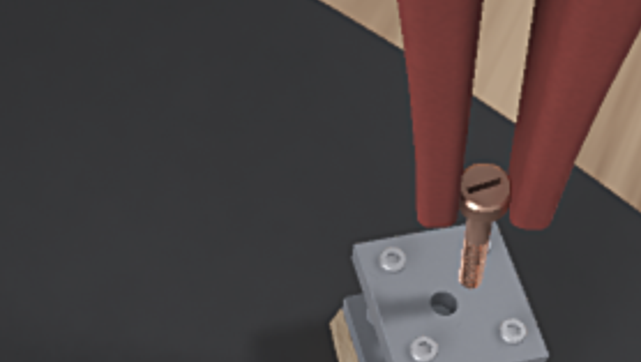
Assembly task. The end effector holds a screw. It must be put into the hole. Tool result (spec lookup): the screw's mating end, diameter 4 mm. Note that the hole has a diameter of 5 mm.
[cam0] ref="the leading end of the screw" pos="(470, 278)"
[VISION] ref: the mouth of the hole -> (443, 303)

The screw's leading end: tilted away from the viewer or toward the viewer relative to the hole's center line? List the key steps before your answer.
If it were straight, the screw would be seen about 33° from end-on
It's seen about 23° from end-on
Its back end leans 33 - 23 = 10° toward the viewer, so its leading end points away from the viewer
So: Away

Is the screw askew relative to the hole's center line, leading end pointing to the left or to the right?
Right
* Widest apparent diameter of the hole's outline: 28 px
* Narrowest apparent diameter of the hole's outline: 24 px
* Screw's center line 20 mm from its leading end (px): (478, 226)
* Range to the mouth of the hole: 16.6 cm
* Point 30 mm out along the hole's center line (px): (480, 208)

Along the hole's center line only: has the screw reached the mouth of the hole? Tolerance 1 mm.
No
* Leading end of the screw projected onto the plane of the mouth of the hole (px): (459, 306)
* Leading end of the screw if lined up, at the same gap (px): (454, 276)
